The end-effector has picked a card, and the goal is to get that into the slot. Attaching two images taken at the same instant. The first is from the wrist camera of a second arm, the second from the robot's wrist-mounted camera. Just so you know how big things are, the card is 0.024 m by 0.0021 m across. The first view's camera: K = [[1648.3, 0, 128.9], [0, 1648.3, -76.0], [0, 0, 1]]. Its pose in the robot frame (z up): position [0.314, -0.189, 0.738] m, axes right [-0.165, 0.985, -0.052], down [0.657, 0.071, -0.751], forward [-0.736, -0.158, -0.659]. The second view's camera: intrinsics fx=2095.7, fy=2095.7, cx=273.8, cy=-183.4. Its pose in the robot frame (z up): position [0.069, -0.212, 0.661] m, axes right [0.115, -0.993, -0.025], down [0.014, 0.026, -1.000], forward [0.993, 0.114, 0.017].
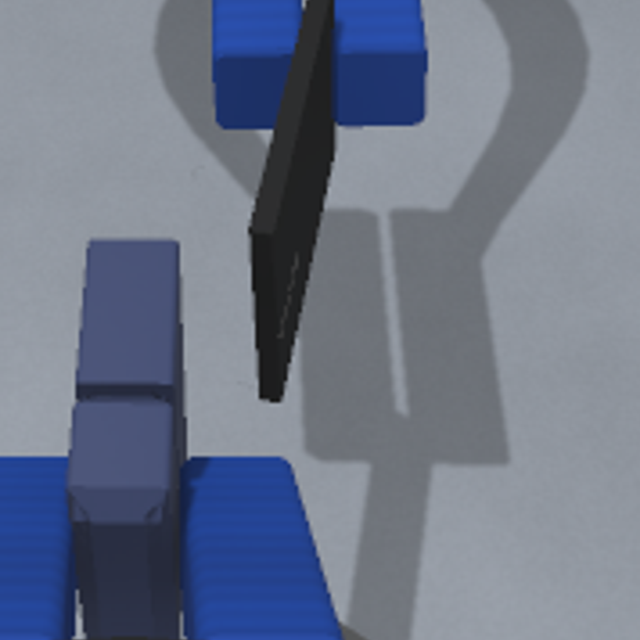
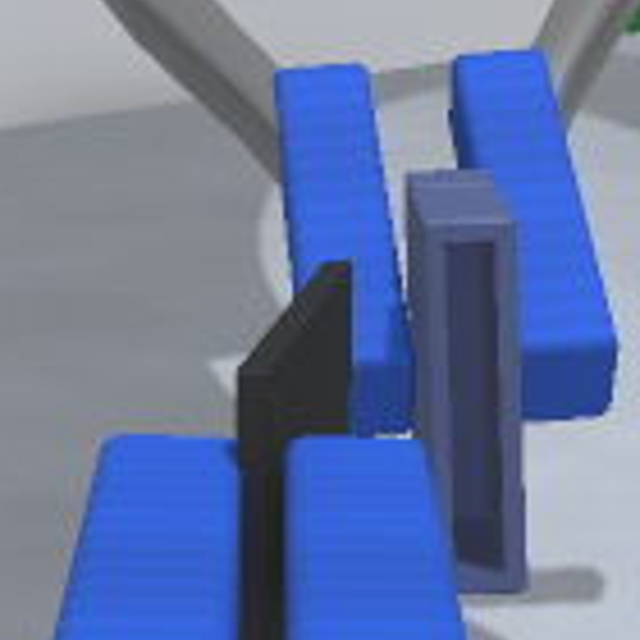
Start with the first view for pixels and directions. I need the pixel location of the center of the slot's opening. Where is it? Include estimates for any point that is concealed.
(140, 344)
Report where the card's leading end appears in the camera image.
(265, 322)
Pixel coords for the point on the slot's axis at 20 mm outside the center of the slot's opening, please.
(150, 168)
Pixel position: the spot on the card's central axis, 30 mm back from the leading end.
(322, 78)
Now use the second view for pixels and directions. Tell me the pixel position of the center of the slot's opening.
(474, 407)
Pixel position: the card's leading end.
(337, 416)
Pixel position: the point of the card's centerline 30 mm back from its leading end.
(256, 555)
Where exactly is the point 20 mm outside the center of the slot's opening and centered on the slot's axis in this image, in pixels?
(503, 491)
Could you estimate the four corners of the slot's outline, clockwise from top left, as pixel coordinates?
(444, 241), (495, 240), (505, 573), (454, 574)
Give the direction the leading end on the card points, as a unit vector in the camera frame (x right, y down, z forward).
[0.20, -0.01, 0.98]
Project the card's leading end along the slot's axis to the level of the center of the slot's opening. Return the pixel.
(336, 408)
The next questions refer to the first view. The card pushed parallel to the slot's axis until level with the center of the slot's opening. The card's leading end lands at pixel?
(266, 344)
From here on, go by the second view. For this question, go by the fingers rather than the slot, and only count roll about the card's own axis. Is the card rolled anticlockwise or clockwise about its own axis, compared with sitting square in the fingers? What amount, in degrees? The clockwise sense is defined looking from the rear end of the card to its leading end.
0°
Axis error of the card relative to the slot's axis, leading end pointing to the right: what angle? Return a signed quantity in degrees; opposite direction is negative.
+11
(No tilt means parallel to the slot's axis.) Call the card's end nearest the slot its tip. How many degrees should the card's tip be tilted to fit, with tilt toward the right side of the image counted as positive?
-11°
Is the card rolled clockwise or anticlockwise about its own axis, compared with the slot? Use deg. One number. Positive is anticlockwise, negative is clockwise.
-3
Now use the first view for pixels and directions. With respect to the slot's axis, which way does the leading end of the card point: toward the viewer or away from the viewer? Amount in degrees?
0°
